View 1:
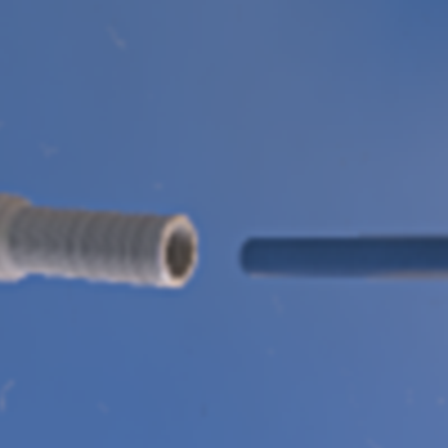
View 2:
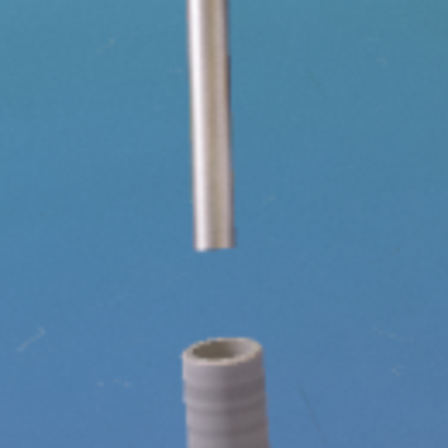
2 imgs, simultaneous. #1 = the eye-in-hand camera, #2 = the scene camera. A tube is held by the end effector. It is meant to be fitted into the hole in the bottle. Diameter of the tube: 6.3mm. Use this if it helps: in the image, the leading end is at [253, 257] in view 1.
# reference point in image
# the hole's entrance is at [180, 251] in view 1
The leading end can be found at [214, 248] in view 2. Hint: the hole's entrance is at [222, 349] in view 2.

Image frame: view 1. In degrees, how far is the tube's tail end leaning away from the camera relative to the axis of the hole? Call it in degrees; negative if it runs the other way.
-17
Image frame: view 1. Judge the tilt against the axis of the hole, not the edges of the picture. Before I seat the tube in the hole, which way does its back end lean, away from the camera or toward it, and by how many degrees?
Toward the camera, by 17 degrees.
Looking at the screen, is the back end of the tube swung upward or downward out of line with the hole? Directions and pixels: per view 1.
upward
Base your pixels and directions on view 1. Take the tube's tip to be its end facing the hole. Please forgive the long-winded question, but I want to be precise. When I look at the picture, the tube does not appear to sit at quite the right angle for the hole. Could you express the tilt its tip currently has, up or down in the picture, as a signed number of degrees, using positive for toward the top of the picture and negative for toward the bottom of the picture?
-3°
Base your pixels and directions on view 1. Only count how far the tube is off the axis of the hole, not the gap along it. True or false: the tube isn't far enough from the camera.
True
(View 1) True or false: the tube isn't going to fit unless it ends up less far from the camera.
False
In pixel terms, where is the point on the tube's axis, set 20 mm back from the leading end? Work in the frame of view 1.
[349, 257]
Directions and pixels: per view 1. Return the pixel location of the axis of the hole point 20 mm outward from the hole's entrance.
[288, 259]
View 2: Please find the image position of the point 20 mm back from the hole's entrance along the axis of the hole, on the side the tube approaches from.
[212, 219]
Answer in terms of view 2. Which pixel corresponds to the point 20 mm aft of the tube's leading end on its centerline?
[210, 113]
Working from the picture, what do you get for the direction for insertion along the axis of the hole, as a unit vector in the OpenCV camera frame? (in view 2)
[0.05, 0.99, 0.15]
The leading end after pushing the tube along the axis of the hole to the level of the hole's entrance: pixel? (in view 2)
[221, 345]
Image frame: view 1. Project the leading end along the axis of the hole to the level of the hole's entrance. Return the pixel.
[173, 251]
